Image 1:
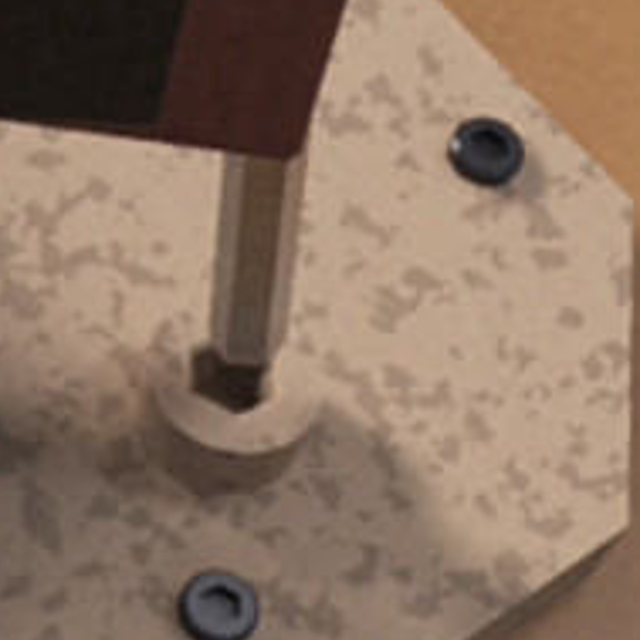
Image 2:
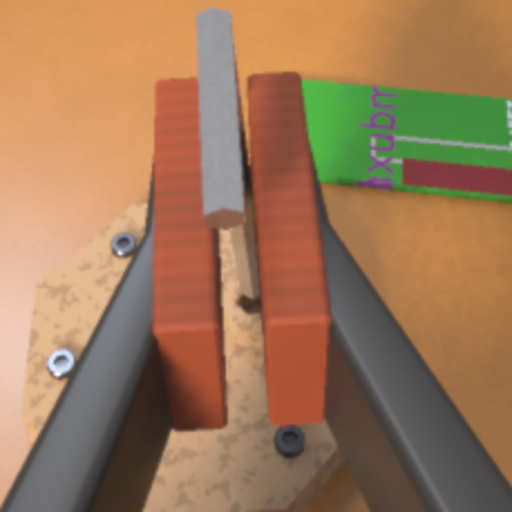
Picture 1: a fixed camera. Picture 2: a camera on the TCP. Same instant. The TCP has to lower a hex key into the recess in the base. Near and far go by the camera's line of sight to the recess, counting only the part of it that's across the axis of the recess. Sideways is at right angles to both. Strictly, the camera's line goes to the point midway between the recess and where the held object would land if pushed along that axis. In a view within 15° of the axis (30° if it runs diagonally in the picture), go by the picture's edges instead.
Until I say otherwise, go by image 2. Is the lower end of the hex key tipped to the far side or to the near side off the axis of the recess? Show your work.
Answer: If it were straight, the hex key would be seen about 34° from end-on
It's seen about 25° from end-on
Its top leans 34 - 25 = 9° to the near side, so its lower end points to the far side
=> far side

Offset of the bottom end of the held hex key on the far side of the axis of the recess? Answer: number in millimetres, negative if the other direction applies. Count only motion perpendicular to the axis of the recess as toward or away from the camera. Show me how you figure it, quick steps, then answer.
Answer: Image 2: lower end at (252, 286), recess at (253, 299)
Image 1: lower end at (246, 339), recess at (235, 373)
Let g be the gap along the axis, d the offset away from image 2's camera, and s the offset to the right in image 2
s ≈ -0.1 mm
In image 2 it looks 2.0 mm out along the axis: 0.55 g + 0.83 d = 2.0
In image 1 it looks -0.3 mm across the axis (right is positive): 0.97 d + 0.24 s = -0.3
Solving: g = 4.1 mm, d = -0.3 mm
=> -0.3

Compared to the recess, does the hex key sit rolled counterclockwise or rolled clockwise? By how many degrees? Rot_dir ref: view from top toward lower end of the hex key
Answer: counterclockwise, 22 deg

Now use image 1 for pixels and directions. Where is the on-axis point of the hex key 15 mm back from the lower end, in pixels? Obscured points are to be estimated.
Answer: (262, 186)

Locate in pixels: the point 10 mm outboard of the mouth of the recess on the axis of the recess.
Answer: (274, 290)

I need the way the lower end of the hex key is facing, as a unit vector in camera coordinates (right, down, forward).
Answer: [0.09, 0.60, 0.80]

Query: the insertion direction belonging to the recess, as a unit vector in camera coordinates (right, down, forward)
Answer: [-0.06, 0.52, 0.85]

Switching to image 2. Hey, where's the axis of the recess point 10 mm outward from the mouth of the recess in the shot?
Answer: (253, 262)

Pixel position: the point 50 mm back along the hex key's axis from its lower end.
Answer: (226, 109)

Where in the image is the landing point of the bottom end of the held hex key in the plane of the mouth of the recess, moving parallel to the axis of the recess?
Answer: (252, 300)

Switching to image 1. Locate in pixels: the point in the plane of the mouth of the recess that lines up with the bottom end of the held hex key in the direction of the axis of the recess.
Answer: (231, 371)
